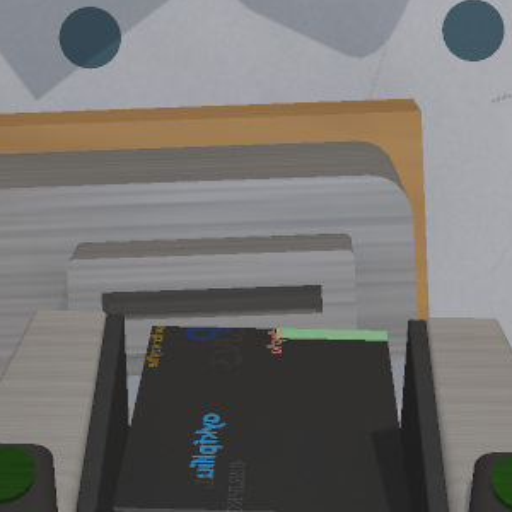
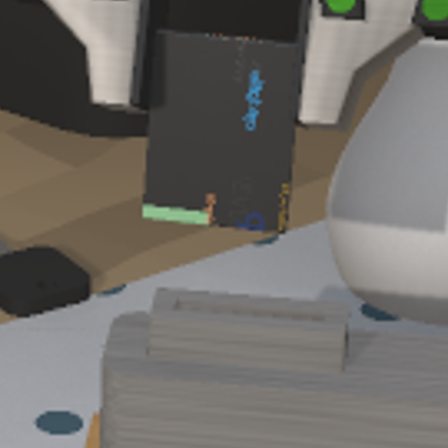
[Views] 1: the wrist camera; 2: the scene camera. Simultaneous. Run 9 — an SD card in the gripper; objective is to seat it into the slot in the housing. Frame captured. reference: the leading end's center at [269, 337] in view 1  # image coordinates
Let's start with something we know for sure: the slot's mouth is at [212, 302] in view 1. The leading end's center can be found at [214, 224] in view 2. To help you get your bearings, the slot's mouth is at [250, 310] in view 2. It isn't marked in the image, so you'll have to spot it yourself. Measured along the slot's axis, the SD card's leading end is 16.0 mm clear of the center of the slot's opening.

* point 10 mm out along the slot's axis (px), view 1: [207, 330]
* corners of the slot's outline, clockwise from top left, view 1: [101, 292], [321, 284], [322, 313], [102, 321]
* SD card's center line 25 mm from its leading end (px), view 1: [263, 475]
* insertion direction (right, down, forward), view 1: [0.01, 0.00, 1.00]
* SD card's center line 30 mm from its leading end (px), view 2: [228, 48]
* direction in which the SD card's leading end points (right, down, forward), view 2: [-0.03, 0.94, 0.33]
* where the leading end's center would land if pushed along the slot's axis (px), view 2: [210, 309]
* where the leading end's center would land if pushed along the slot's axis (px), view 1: [269, 292]

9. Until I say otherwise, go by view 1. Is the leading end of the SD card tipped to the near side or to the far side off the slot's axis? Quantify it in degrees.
near side, 9°

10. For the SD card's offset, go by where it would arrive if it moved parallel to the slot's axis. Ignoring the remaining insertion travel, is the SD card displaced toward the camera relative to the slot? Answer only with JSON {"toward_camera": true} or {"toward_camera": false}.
{"toward_camera": true}

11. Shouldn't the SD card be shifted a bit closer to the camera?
No

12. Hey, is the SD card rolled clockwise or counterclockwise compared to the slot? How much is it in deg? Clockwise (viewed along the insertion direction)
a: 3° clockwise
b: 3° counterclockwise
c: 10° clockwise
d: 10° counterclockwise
a

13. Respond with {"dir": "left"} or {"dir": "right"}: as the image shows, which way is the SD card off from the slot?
{"dir": "right"}

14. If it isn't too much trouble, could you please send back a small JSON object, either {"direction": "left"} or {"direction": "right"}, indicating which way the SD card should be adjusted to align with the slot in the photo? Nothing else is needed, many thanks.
{"direction": "left"}
